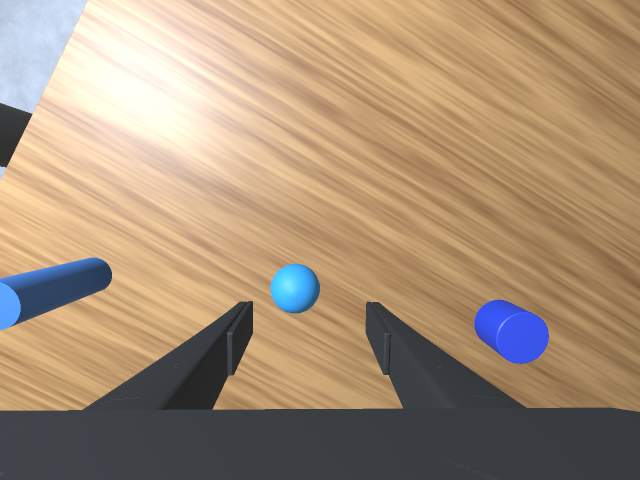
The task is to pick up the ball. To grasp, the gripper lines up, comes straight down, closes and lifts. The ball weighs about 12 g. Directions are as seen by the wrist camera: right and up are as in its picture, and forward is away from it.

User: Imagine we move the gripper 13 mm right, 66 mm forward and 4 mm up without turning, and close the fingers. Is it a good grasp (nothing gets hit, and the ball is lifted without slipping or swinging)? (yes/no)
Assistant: no

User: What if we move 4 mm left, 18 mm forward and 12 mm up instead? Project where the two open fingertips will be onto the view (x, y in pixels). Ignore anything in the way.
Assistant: (253, 285) and (353, 286)

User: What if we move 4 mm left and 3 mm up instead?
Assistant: (244, 310) and (357, 310)

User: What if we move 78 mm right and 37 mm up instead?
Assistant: (421, 237) and (532, 238)

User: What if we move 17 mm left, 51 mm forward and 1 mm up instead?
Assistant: (243, 294) and (326, 295)

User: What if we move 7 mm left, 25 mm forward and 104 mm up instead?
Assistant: (250, 113) and (346, 115)

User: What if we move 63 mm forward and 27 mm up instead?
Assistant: (273, 253) and (352, 254)

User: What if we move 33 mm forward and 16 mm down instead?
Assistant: (265, 330) and (357, 330)
